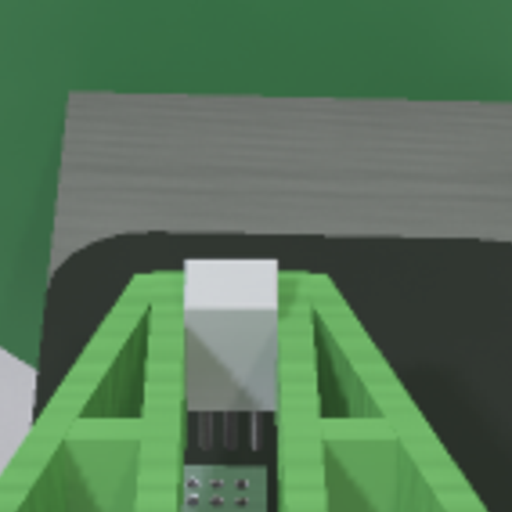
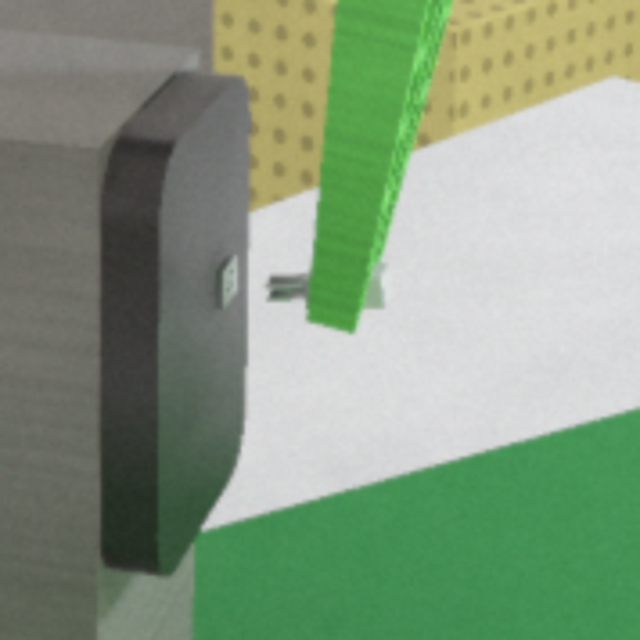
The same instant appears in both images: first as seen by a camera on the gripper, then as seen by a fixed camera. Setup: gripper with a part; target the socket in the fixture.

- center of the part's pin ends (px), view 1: x=231, y=437
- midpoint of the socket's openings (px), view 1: x=217, y=492
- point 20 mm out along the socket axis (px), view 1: x=222, y=348
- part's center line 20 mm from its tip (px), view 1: x=231, y=305
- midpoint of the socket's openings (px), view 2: x=230, y=281
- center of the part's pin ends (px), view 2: x=269, y=288
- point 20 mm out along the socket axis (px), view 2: x=330, y=293
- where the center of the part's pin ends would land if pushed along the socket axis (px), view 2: x=228, y=283
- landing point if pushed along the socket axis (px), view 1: x=228, y=493
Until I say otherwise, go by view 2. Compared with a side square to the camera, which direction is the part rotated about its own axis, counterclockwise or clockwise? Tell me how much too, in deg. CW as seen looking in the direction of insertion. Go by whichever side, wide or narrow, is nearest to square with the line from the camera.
Unclear from this view: somewhere between 3 deg clockwise and 50 deg counterclockwise. A closer look or another angle would help.
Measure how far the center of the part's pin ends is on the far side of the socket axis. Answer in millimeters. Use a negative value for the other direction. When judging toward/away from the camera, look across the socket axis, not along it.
-1.2
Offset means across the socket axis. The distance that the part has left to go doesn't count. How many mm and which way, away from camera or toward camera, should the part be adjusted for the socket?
1.2 mm away from the camera.
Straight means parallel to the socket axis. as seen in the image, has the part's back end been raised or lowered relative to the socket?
it's been raised.
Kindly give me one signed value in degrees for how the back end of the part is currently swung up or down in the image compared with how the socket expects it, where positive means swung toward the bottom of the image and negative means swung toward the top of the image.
-8°
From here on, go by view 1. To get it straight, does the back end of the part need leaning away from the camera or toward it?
Away from the camera
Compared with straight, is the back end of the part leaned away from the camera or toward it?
Toward the camera
